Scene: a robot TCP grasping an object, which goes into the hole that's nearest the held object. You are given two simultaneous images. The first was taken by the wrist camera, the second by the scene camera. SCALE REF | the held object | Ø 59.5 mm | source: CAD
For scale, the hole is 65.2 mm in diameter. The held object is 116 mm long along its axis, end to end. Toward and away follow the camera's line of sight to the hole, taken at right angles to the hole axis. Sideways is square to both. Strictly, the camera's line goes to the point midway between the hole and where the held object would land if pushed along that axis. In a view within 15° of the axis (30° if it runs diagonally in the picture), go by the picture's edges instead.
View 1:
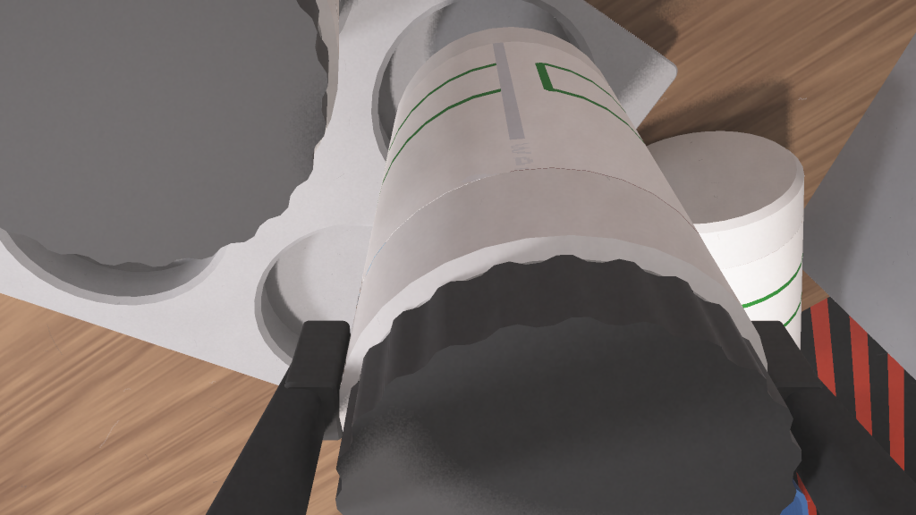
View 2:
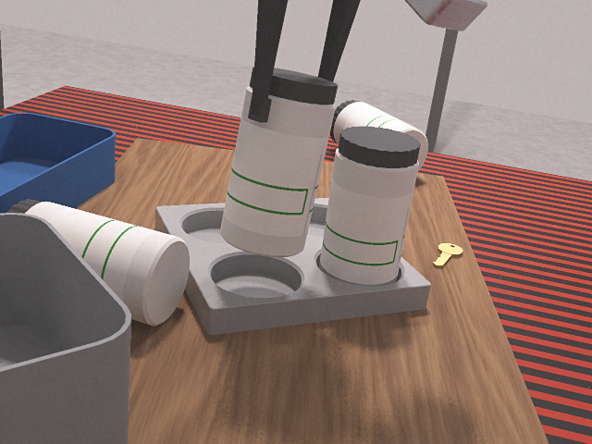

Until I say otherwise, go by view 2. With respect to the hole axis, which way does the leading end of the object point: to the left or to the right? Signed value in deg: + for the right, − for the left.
-5.2
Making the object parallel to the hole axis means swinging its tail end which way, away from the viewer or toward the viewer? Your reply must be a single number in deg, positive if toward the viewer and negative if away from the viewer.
6.2
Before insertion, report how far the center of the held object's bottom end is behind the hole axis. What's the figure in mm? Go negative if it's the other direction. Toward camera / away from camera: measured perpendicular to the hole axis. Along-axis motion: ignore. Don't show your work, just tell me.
-1.1
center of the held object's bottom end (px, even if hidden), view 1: (505, 139)
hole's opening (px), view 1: (487, 111)
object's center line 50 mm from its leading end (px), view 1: (520, 232)
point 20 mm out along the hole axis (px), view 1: (500, 136)
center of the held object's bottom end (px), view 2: (261, 241)
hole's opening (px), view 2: (256, 273)
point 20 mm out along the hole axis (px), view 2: (259, 248)
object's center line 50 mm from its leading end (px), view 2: (275, 173)
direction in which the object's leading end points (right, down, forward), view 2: [-0.20, 0.93, 0.29]
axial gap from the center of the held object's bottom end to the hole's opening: 25.8 mm
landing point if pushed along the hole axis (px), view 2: (258, 274)
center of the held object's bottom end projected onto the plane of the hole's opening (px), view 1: (487, 105)
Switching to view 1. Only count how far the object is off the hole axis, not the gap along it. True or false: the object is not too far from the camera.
True
